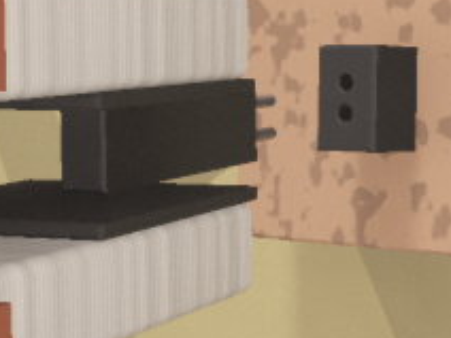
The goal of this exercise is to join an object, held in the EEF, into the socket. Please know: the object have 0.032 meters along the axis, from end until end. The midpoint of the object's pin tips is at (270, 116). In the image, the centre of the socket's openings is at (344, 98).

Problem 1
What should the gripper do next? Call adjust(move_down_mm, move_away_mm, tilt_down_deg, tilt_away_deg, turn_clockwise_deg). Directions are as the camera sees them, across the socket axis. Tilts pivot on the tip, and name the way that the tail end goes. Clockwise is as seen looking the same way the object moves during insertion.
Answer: adjust(-2.1, -3.0, -4, 15, 0)
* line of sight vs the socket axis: 40°
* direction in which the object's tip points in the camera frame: [0.32, -0.02, 0.95]
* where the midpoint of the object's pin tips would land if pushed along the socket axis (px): (324, 116)
